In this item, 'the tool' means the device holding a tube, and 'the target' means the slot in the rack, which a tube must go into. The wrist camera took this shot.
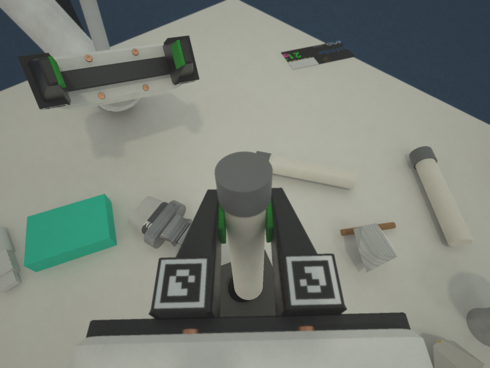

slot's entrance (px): (241, 286)
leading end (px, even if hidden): (248, 286)
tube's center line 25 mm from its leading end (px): (247, 266)
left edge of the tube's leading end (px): (235, 286)
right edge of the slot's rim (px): (256, 286)
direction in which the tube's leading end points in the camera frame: [0.03, 0.69, 0.73]
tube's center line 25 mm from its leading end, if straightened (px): (248, 273)
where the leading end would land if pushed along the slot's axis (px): (248, 290)
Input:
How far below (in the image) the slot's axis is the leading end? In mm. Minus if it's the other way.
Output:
+2
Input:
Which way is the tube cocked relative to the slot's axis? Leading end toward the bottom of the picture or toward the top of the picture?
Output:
down
